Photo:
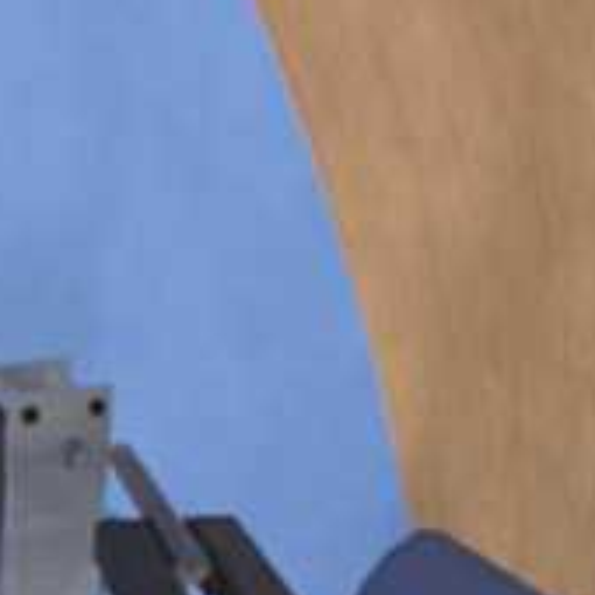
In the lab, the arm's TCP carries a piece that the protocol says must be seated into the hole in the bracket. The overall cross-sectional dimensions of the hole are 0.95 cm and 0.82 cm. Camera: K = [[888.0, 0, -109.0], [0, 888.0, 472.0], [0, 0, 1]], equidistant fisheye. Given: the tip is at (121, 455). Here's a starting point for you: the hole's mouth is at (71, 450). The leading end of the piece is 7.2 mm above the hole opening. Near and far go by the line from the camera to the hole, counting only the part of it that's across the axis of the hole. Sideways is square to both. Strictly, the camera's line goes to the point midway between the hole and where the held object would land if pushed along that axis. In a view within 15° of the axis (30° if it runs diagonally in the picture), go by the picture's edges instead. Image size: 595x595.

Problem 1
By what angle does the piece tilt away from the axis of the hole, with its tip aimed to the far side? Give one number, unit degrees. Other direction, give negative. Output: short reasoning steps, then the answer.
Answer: Tip at (121, 455)
50 mm back along its center line: (175, 542)
If it were straight, that would be at (229, 534)
The difference has a component of 32.8 px to the near side
At about 3.15 px/mm, that's 32.8 / 3.15 = 10.4 mm
Its rear end leans asin(10.4 / 50) = 12° that way, so its tip points to the far side
Answer: 12
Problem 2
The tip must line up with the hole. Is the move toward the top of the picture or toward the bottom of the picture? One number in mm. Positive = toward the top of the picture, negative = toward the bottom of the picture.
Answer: -6.9
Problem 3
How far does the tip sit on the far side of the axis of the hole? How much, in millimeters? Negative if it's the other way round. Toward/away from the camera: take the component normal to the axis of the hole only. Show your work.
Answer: Tip at (121, 455), hole at (71, 450)
Gap along the axis ≈ 7.2 mm
Pushed straight in, it lands at (108, 446)
Its miss has a component of 26.8 px to the far side
Scale that way ≈ 2.97 px/mm
Offset = 26.8 / 2.97 = 9.0 mm
Answer: 9.0
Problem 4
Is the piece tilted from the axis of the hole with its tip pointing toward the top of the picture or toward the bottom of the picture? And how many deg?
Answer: Up, 10°
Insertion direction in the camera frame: [-0.28, -0.37, 0.89]
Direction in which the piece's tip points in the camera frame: [-0.01, -0.40, 0.92]
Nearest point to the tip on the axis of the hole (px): (84, 460)
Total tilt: 16°
